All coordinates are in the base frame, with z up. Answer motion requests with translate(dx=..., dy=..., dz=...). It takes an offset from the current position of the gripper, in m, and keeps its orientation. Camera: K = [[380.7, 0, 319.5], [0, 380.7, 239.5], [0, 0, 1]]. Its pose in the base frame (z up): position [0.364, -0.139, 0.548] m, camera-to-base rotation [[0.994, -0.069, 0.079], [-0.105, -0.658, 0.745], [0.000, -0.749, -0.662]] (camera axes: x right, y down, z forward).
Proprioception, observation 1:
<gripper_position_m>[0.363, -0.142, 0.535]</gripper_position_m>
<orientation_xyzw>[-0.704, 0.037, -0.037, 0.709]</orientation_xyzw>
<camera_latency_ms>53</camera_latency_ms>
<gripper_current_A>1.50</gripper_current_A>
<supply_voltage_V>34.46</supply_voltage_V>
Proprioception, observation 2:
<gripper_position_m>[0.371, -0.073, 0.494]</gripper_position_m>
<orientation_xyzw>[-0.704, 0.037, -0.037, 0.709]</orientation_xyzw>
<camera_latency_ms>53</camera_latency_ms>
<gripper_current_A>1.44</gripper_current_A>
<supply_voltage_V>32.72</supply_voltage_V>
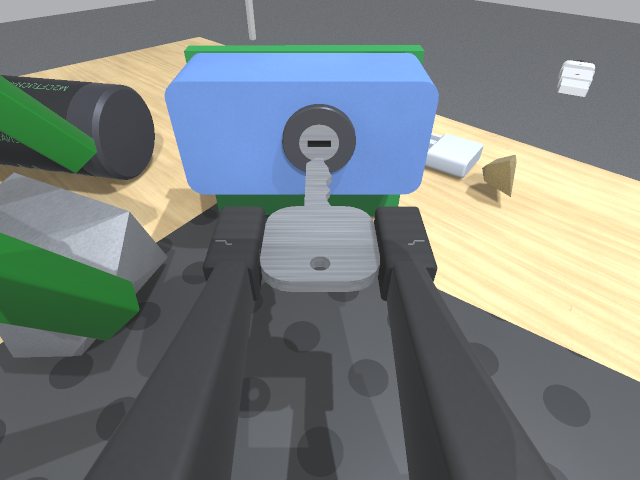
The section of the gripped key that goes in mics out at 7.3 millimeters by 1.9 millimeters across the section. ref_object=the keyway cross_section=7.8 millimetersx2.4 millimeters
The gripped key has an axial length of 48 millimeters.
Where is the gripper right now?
[0.371, -0.073, 0.494]

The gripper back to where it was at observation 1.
translate(dx=-0.008, dy=-0.069, dz=0.041)

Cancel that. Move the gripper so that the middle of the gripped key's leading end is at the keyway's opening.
translate(dx=0.002, dy=0.021, dz=-0.005)

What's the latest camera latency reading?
53 ms
